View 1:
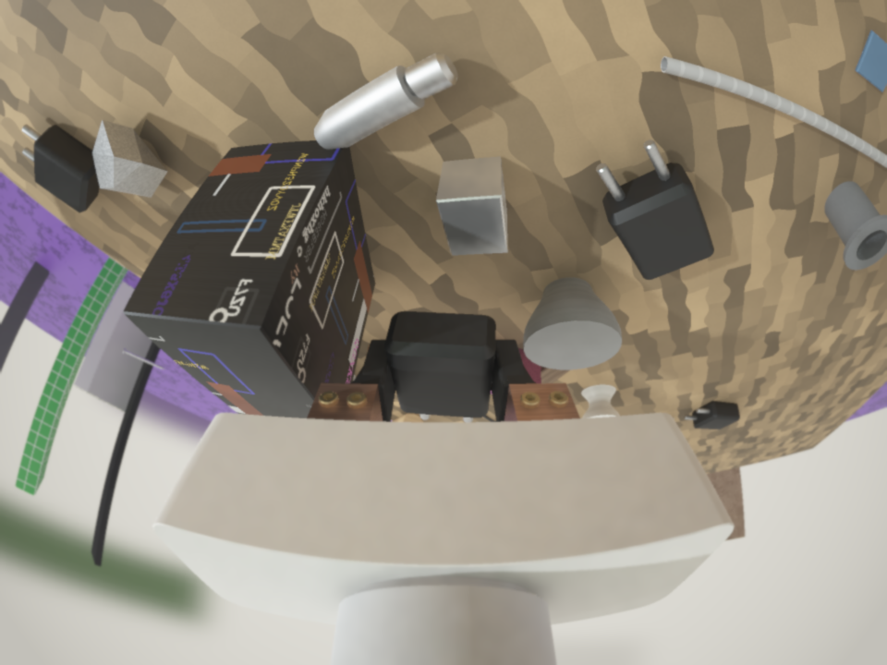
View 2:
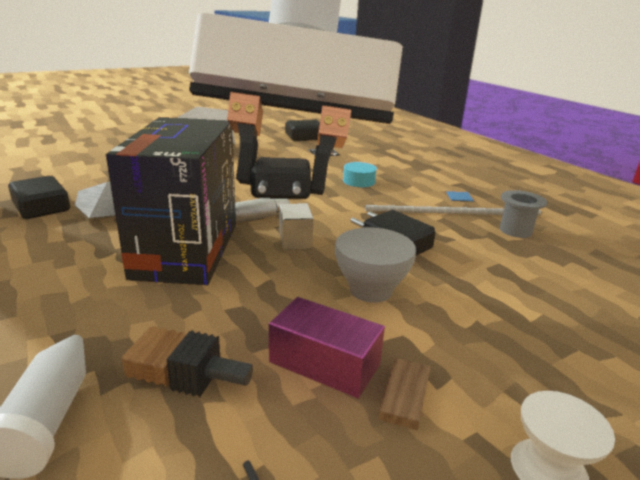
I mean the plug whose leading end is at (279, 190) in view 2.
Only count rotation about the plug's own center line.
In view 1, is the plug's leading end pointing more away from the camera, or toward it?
away
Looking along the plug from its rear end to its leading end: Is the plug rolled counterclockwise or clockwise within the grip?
clockwise
